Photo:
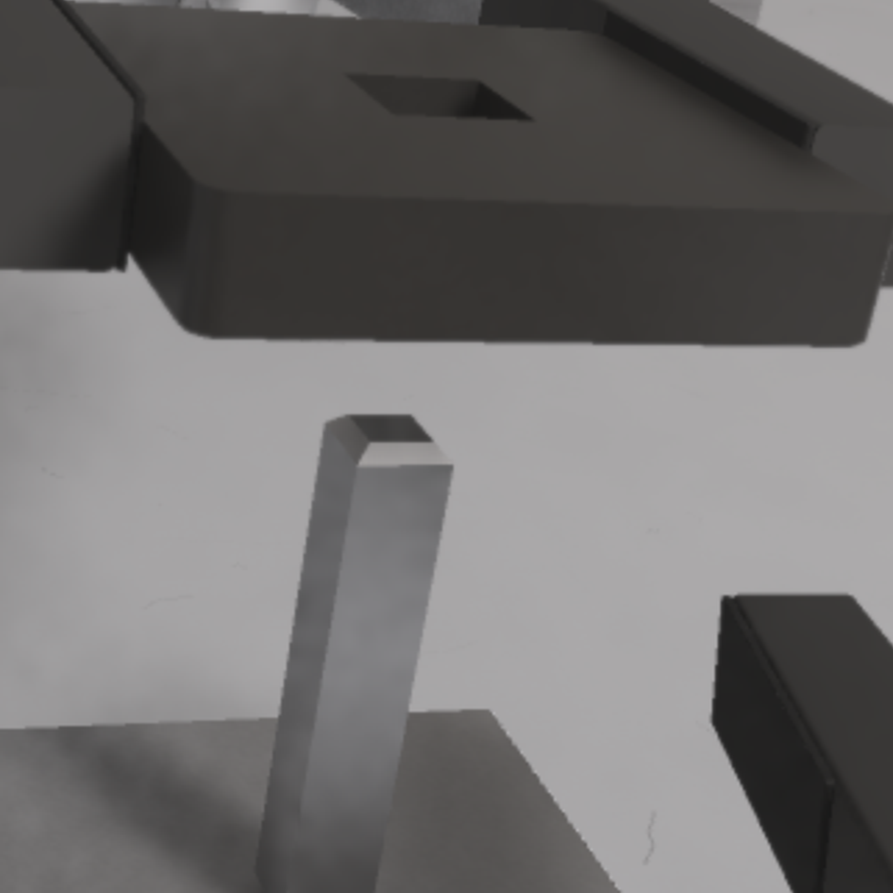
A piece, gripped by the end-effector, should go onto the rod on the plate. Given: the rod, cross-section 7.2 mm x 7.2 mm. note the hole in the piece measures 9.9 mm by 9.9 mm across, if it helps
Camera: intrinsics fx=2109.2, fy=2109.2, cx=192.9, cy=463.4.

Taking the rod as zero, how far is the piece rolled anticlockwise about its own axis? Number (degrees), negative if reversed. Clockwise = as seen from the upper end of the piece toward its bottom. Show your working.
Across its bottom, its midline runs from (96, 212) to (709, 231)
Matched to the rod, that would run from (96, 212) to (709, 231)
So it's rolled about 0°
So: 0
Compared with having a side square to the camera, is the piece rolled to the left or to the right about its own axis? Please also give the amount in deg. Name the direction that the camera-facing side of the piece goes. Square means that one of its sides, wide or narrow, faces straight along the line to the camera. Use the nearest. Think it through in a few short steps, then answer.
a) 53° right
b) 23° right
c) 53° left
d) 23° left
Across its bottom, its midline runs from (96, 212) to (709, 231)
Square to the camera, that would run from (94, 171) to (747, 273)
So it's rolled about 23° to the right
So: b
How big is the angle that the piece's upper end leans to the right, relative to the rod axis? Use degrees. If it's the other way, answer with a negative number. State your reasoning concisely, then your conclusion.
Bottom at (416, 222)
10 mm back along its center line: (440, 76)
If it were straight, that would be at (441, 76)
The difference has a component of 0.2 px to the left
At about 15.38 px/mm, that's 0.2 / 15.38 = 0.0 mm
Its upper end leans asin(0.0 / 10) = 0° that way
So: 0
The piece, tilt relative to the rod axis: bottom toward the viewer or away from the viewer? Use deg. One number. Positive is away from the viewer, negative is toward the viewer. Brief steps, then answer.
If it were straight, the piece would be seen about 73° from end-on
It's seen about 73° from end-on
Its upper end leans 73 - 73 = 0°
So: 0
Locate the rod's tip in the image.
(391, 427)
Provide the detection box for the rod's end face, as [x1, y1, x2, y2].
[348, 414, 434, 442]
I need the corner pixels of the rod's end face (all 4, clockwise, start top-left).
(348, 414), (410, 414), (434, 442), (370, 442)
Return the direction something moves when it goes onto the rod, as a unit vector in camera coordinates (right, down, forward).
[-0.12, 0.90, 0.41]
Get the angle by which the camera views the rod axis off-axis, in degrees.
67°
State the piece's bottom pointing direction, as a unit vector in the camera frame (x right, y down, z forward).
[-0.12, 0.91, 0.41]
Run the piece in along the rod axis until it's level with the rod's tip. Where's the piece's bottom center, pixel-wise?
(381, 428)
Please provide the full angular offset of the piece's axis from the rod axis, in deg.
0°
